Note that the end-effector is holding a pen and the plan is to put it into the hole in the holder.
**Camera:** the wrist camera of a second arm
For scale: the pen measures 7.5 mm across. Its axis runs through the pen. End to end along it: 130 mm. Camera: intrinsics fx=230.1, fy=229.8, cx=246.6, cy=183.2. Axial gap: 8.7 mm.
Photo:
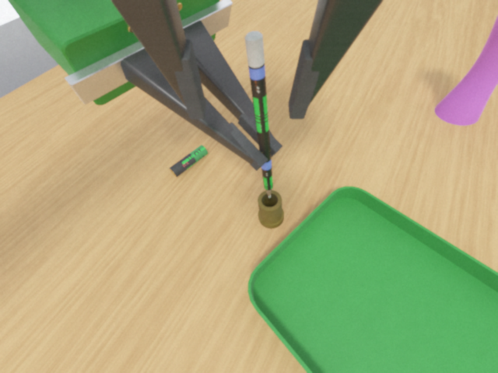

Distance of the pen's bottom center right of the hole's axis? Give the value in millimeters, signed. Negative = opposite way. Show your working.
Bottom at (269, 197), hole at (269, 200)
Gap along the axis ≈ 8.7 mm
Pushed straight in, it lands at (270, 202)
Its miss has a component of 0.1 px right
Scale that way ≈ 1.11 px/mm
Offset = 0.1 / 1.11 = 0.1 mm
=> 0.1
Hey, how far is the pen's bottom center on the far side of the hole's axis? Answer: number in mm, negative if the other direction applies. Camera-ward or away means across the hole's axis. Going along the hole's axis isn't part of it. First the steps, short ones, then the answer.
Bottom at (269, 197), hole at (269, 200)
Gap along the axis ≈ 8.7 mm
Pushed straight in, it lands at (270, 202)
Its miss has a component of 3.0 px closer to the camera
Scale that way ≈ 0.95 px/mm
Offset = 3.0 / 0.95 = 3.2 mm
=> -3.2
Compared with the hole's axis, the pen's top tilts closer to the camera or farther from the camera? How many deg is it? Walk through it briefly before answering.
If it were straight, the pen would be seen about 32° from end-on
It's seen about 31° from end-on
Its top leans 32 - 31 = 1° closer to the camera, so its bottom points farther from the camera
=> 1 degree closer
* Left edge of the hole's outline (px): (261, 200)
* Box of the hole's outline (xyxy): [261, 193, 277, 207]
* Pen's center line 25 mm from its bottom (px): (267, 181)
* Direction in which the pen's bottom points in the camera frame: [0.13, 0.57, 0.81]
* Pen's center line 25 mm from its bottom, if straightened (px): (268, 181)
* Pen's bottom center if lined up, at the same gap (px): (269, 194)
